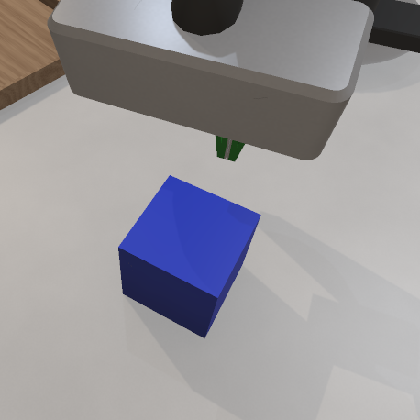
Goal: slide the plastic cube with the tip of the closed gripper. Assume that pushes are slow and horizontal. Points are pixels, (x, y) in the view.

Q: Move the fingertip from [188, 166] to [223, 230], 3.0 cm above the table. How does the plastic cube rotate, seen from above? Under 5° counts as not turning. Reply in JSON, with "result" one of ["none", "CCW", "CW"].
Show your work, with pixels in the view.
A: In the view, it goes mostly down.
The center of mass is at [187, 256]. Projected to the push's height, it's at [188, 249].
The push's line passes right of the center of mass.
Pushing down, right of the center of mass, turns it clockwise.
Answer: {"result": "CW"}
